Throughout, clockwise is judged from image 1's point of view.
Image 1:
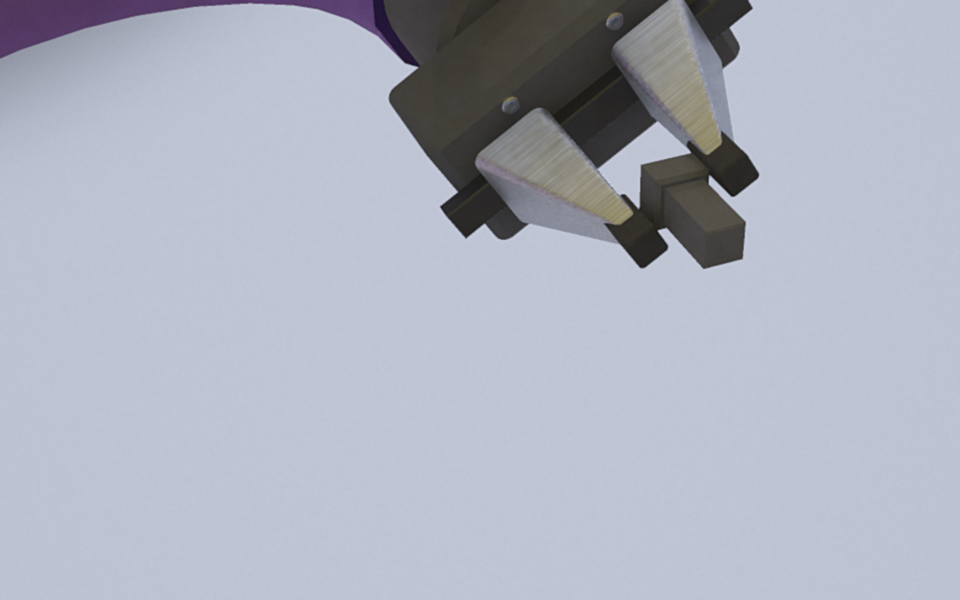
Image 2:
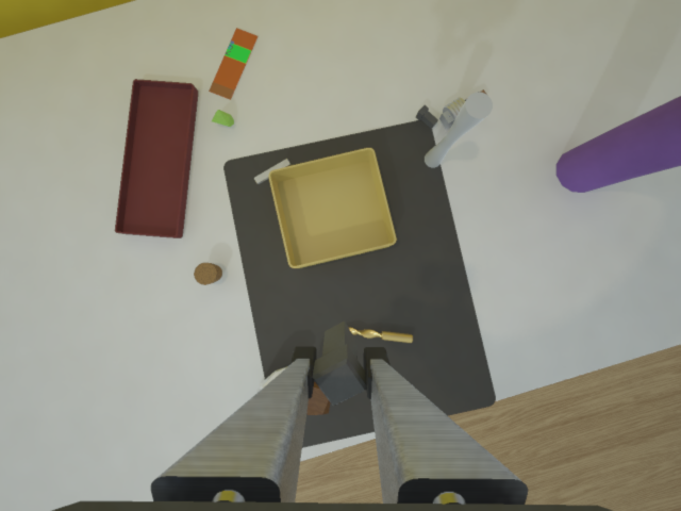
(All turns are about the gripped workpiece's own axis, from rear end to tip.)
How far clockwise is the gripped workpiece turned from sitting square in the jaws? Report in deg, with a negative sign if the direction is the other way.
31
